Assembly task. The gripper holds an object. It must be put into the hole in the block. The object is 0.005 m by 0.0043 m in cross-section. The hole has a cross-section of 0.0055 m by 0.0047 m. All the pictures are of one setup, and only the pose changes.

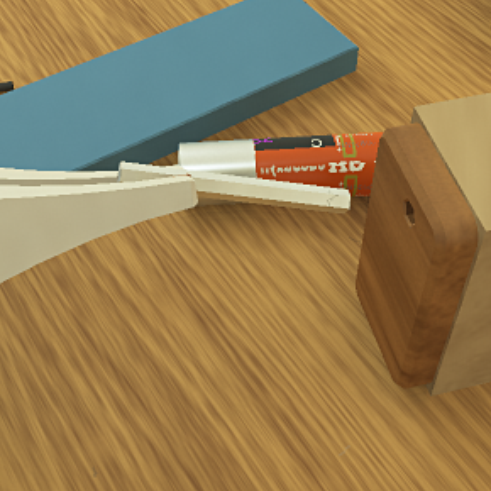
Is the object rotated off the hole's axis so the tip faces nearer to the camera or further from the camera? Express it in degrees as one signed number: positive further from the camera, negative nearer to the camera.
5
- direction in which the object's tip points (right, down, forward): [0.97, 0.12, 0.20]

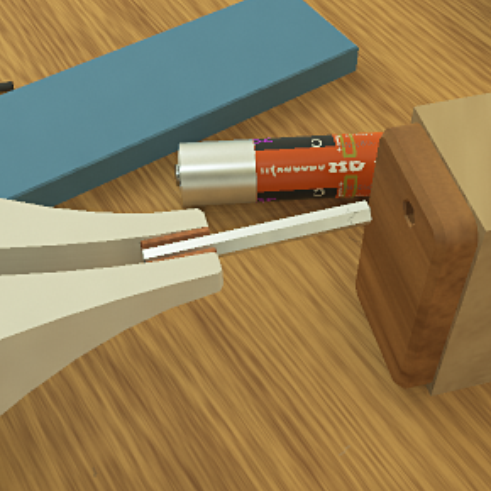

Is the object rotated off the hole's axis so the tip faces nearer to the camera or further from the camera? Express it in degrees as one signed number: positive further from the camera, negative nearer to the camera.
-2
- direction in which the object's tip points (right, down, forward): [0.97, -0.21, 0.13]

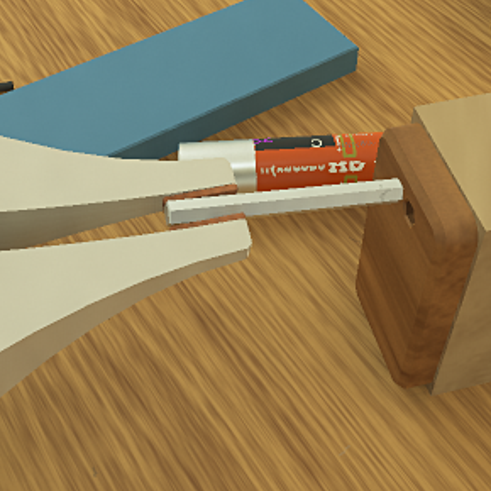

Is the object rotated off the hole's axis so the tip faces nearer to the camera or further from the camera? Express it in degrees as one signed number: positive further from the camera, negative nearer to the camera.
7
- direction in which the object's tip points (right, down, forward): [0.96, -0.09, 0.27]

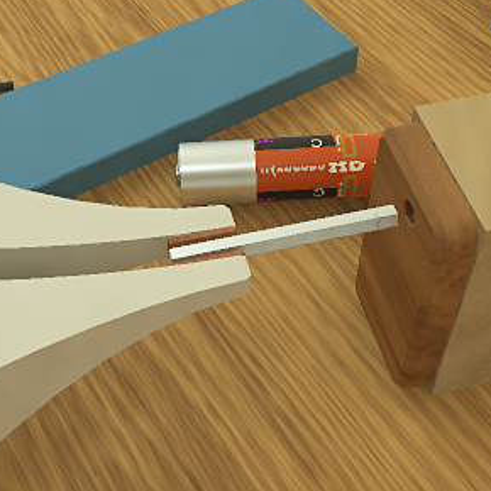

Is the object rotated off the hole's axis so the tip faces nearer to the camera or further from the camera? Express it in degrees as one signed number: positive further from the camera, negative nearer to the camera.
0
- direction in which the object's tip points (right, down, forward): [0.97, -0.18, 0.15]

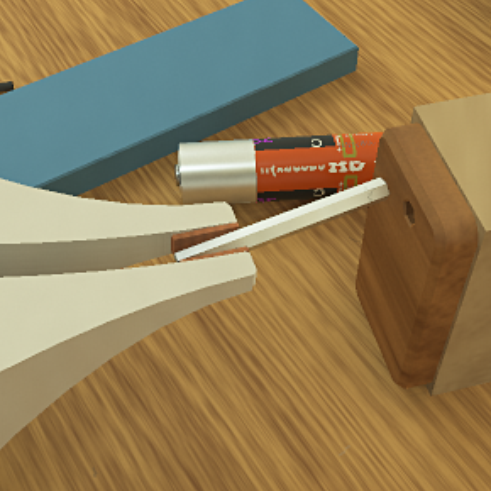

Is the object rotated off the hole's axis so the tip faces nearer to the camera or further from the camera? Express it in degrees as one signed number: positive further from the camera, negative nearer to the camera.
1
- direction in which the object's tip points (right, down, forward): [0.93, -0.33, 0.19]
